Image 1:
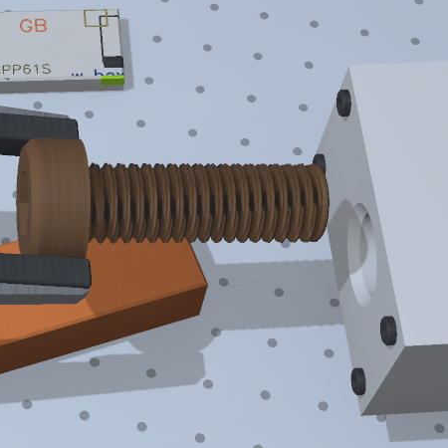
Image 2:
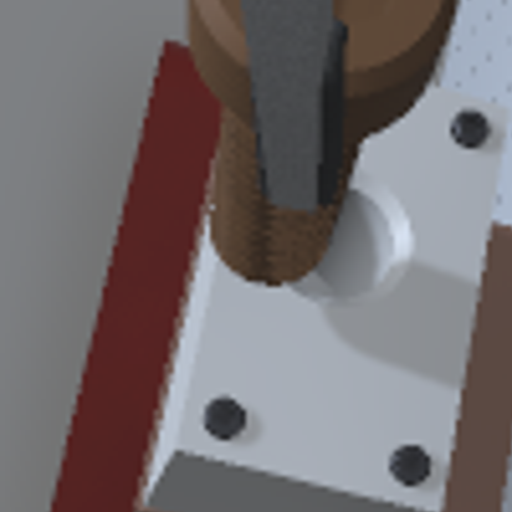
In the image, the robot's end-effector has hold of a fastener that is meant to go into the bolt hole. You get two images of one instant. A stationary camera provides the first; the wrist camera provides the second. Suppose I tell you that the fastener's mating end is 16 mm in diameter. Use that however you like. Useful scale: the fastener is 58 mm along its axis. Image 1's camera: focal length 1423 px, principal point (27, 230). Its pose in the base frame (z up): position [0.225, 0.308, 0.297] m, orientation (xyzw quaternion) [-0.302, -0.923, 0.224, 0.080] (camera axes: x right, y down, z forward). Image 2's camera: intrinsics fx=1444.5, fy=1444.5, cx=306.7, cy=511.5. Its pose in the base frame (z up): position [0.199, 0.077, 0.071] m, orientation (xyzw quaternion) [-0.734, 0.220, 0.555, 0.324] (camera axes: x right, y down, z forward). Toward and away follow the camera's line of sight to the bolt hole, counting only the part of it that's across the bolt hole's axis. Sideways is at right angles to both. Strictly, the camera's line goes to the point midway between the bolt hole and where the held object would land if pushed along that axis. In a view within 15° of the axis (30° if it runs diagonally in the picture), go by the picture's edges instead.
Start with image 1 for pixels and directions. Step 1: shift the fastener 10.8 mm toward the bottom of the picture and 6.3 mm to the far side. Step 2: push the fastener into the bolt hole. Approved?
Not yet. Tilt the fastener's back end 3 degrees toward the bottom of the picture and 6 degrees to the far side, pivoting on its leading end. Then make that move, and push it straight in.
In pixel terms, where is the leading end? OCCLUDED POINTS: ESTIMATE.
(316, 203)
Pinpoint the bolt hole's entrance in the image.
(361, 255)
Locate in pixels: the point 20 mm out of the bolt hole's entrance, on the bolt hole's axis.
(263, 260)
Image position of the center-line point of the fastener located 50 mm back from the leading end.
(66, 203)
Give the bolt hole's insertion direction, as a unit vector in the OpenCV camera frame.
[1.00, -0.05, 0.04]
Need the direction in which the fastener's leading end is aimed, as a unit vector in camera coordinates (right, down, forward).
[0.99, 0.00, 0.14]
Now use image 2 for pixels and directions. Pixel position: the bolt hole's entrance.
(338, 235)
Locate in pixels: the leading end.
(270, 231)
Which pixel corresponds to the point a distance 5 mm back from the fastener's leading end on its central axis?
(273, 214)
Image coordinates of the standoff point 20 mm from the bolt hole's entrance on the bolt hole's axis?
(376, 174)
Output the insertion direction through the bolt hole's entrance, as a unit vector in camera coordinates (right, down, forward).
[-0.22, 0.20, 0.96]
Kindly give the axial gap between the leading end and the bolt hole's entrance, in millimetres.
10.2 mm
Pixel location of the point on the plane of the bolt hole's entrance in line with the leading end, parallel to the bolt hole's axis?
(255, 260)
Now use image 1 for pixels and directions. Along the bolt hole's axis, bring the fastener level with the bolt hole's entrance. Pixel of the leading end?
(367, 200)
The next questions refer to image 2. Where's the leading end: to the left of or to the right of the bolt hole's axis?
Left
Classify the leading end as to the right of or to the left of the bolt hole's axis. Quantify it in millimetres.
Left, 8.1 mm
